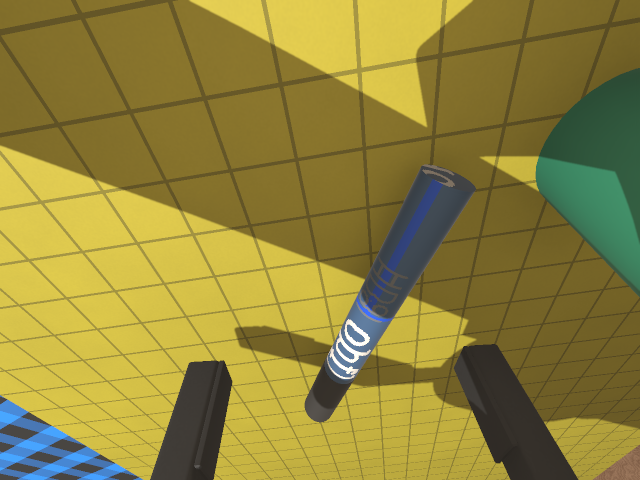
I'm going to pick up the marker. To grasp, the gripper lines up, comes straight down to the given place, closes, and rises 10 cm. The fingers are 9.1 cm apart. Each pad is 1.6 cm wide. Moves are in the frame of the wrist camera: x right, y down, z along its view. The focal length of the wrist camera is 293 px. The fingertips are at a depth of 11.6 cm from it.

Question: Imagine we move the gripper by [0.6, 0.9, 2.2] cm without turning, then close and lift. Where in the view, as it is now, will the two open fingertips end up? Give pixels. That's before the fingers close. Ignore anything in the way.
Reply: [257, 367] and [449, 356]

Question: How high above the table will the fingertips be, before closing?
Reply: 0.7 cm

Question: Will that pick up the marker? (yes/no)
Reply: yes

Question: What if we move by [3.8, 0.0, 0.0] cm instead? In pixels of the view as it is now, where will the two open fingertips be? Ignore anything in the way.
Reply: [324, 370] and [551, 356]
